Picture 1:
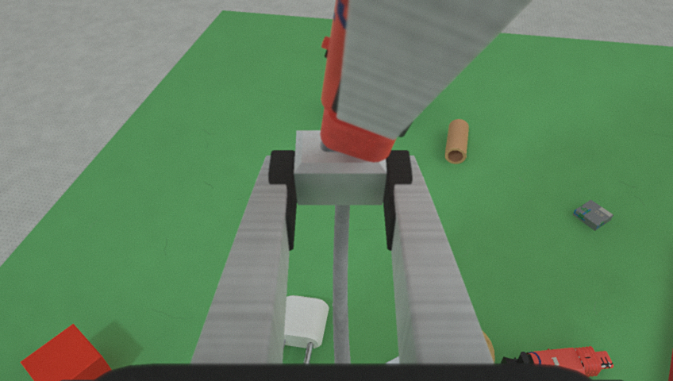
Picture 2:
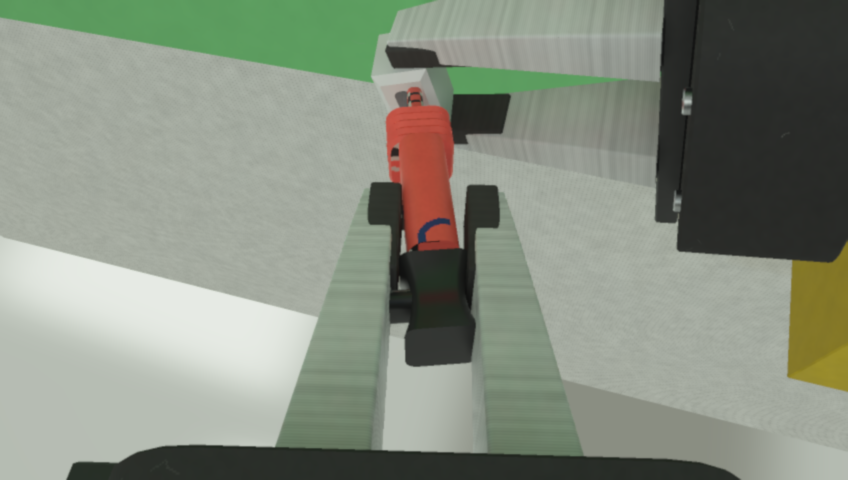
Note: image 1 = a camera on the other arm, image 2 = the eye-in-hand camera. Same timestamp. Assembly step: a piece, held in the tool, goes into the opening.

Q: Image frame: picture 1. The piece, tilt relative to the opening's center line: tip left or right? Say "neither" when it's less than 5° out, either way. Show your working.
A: Tip at (353, 149)
10 mm back along its center line: (359, 129)
If it were straight, that would be at (354, 121)
The difference has a component of 5.2 px right
At about 4.38 px/mm, that's 5.2 / 4.38 = 1.2 mm
Its tail end leans asin(1.2 / 10) = 7° that way, so its tip points left
So: Left

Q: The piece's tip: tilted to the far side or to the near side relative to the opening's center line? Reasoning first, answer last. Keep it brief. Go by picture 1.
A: If it were straight, the piece would be seen about 40° from end-on
It's seen about 28° from end-on
Its tail end leans 40 - 28 = 12° to the near side, so its tip points to the far side
So: Far side

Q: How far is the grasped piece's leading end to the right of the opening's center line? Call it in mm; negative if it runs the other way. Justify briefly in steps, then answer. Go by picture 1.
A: Tip at (353, 149), opening at (344, 145)
Gap along the axis ≈ 1.2 mm
Pushed straight in, it lands at (352, 152)
Its miss has a component of 9.1 px right
Scale that way ≈ 4.01 px/mm
Offset = 9.1 / 4.01 = 2.3 mm
So: 2.3

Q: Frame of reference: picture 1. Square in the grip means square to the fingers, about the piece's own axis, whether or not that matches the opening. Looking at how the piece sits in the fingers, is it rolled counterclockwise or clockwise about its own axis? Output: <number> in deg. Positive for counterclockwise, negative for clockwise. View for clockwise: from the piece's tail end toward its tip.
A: 1

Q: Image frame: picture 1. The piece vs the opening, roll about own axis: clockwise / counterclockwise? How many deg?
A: 16° clockwise

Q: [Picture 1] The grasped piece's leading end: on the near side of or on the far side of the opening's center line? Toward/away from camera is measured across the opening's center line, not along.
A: Near side

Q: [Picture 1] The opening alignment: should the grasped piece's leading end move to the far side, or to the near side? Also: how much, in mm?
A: 2.3 mm to the far side

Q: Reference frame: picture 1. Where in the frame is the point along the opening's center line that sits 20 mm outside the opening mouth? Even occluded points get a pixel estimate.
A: (345, 85)

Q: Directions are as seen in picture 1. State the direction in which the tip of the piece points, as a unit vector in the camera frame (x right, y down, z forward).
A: [-0.11, 0.38, 0.92]

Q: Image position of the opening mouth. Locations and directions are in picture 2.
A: (408, 107)

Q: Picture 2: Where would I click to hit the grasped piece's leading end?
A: (414, 104)

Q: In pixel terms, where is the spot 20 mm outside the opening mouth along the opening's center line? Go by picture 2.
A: (398, 172)

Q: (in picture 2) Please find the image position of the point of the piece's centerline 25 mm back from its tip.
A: (422, 176)

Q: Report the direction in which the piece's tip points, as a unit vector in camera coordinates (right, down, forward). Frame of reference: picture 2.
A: [-0.08, -0.78, 0.62]

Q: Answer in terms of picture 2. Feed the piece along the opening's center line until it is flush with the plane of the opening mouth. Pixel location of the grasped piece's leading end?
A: (414, 100)
